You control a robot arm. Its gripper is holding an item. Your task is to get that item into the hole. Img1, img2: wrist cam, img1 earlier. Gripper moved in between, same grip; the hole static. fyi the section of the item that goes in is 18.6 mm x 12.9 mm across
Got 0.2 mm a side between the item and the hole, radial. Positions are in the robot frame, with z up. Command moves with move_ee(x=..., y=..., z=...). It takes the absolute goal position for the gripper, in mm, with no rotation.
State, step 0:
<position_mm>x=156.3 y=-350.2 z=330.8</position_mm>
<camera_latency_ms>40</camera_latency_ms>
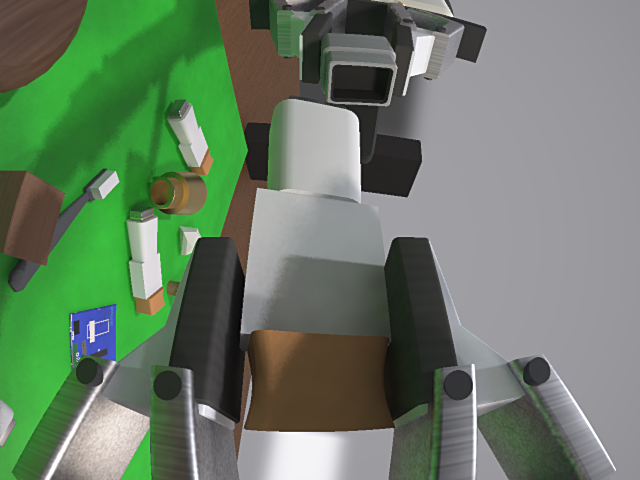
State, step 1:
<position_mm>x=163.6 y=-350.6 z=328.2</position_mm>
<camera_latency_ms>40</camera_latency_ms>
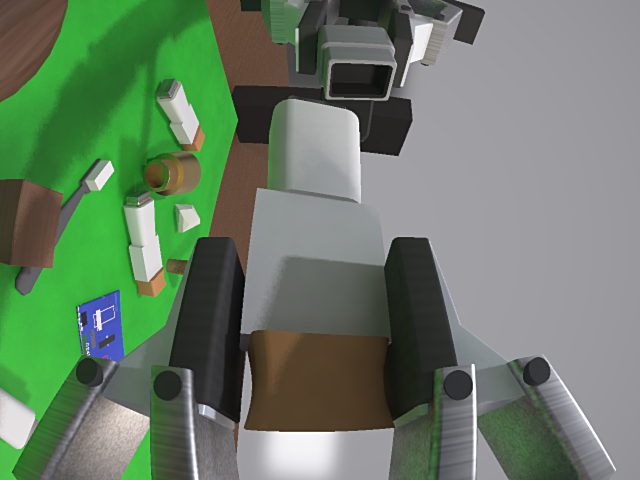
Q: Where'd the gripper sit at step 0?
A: x=156.3 y=-350.2 z=330.8
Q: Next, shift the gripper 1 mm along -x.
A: move_ee(x=162.6, y=-350.6, z=328.2)
